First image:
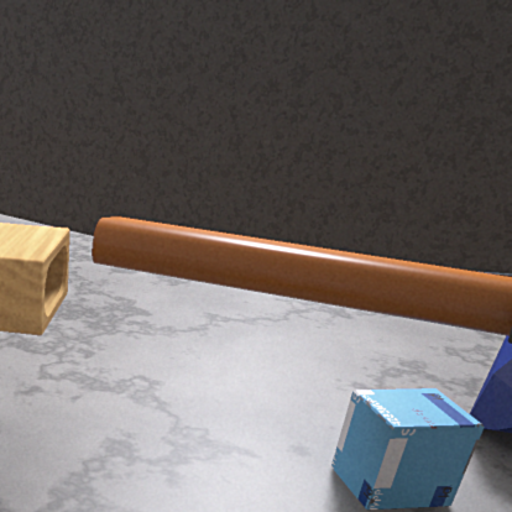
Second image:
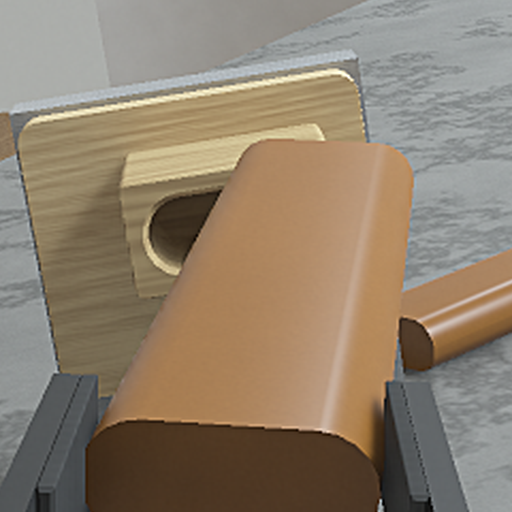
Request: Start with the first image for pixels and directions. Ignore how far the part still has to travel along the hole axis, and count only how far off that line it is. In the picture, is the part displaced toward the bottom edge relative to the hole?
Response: No
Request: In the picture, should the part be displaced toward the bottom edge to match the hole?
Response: Yes
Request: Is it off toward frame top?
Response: Yes
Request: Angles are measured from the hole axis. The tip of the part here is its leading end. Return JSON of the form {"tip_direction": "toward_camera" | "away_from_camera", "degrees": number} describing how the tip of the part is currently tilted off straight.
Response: {"tip_direction": "away_from_camera", "degrees": 9}
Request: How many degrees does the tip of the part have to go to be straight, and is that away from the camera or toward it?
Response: 9°, toward the camera
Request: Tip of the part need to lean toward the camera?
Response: Yes
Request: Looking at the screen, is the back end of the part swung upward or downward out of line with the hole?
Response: downward
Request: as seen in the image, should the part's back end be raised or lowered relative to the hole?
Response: it should be raised.
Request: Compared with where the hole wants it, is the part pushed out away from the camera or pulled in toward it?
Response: Pushed out
